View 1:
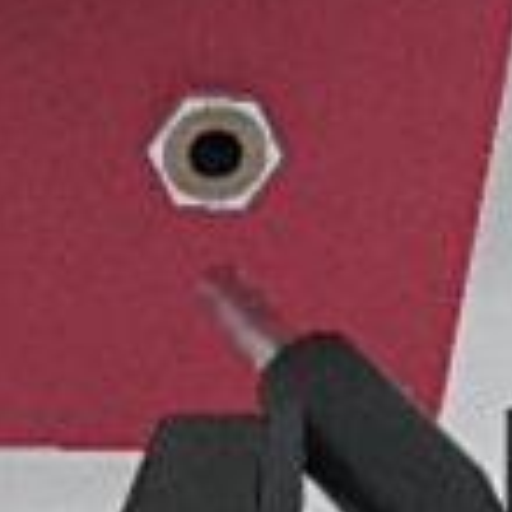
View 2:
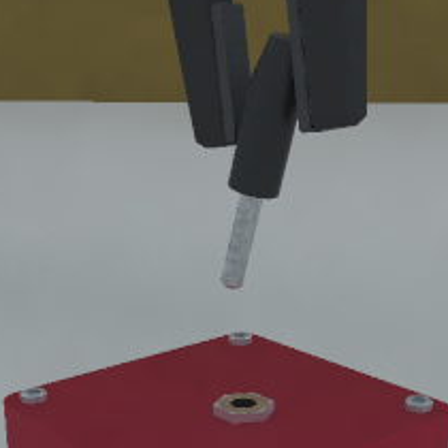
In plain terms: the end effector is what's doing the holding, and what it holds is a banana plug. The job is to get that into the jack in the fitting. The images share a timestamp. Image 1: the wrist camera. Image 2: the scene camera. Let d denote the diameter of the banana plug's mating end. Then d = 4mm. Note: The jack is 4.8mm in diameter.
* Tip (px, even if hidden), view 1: (218, 283)
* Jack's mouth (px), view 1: (215, 154)
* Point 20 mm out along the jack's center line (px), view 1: (252, 272)
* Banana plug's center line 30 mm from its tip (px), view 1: (387, 467)
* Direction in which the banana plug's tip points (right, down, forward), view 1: [-0.45, -0.51, 0.73]
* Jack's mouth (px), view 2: (243, 403)
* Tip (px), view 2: (231, 285)
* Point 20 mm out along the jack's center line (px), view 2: (242, 296)
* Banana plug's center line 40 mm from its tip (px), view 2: (283, 60)
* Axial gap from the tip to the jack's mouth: 21.5 mm
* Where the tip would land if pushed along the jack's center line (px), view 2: (232, 399)
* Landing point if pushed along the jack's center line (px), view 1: (181, 155)
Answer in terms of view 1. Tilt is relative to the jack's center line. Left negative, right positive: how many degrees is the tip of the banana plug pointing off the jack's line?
-14°
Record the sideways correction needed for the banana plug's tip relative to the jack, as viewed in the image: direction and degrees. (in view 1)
Right, 14°
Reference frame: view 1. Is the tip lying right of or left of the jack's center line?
Left
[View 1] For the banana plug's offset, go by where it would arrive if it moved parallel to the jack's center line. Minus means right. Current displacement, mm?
2.8 mm
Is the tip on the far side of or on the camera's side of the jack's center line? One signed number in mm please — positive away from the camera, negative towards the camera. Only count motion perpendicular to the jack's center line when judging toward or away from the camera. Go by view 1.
-0.8
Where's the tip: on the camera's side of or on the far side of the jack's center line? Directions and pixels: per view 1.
Camera's side
